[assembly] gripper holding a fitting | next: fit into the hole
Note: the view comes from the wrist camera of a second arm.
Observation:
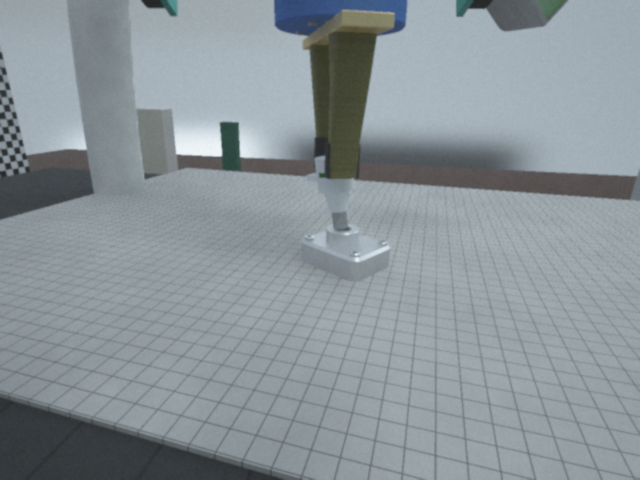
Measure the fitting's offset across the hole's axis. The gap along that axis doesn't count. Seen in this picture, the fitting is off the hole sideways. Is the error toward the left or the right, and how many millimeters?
Toward the left, 1.4 mm
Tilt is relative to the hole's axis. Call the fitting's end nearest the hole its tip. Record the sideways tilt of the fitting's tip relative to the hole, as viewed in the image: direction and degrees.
Right, 8°
